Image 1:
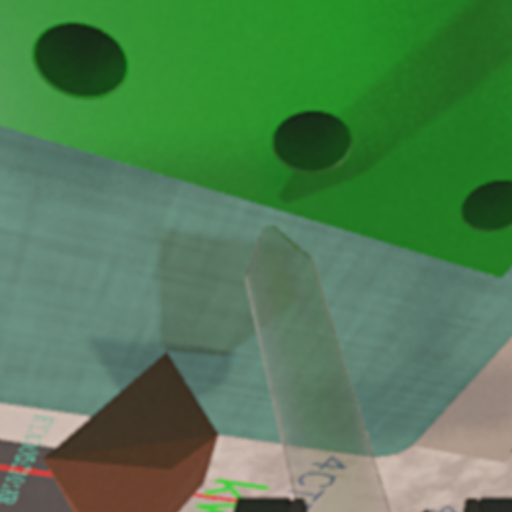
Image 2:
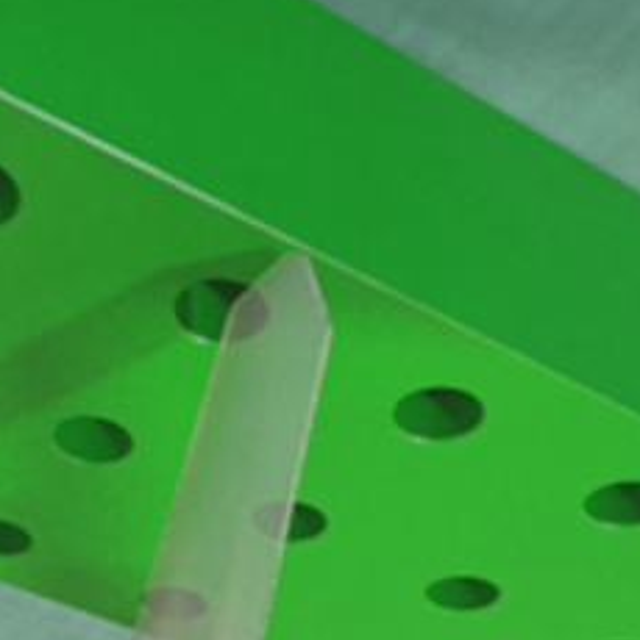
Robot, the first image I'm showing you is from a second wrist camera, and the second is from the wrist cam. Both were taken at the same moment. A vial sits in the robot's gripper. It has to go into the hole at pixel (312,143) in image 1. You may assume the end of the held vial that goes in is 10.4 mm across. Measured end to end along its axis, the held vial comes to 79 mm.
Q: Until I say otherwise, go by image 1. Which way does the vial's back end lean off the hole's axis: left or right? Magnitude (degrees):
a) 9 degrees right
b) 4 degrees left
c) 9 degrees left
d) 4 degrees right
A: a
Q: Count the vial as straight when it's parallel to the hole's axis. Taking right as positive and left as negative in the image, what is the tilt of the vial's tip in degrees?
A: -9°
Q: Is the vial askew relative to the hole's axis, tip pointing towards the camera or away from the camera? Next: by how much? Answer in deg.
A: Away, 2 degrees
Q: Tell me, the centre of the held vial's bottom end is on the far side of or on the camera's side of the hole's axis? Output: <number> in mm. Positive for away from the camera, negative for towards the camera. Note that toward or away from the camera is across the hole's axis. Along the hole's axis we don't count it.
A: +14
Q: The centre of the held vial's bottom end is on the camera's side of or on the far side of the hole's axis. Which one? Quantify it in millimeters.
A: Far side, 14 mm
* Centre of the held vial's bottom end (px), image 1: (269, 231)
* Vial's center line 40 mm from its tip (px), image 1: (328, 452)
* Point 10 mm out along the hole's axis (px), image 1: (316, 190)
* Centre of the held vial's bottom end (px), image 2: (296, 260)
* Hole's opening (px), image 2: (220, 313)
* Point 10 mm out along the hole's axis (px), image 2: (214, 378)
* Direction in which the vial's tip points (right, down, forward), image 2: [0.27, -0.75, 0.61]
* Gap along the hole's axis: 4 mm
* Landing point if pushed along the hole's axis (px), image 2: (297, 236)
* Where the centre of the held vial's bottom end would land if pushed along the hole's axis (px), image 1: (268, 213)
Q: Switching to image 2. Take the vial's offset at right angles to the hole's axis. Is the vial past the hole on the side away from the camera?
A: No
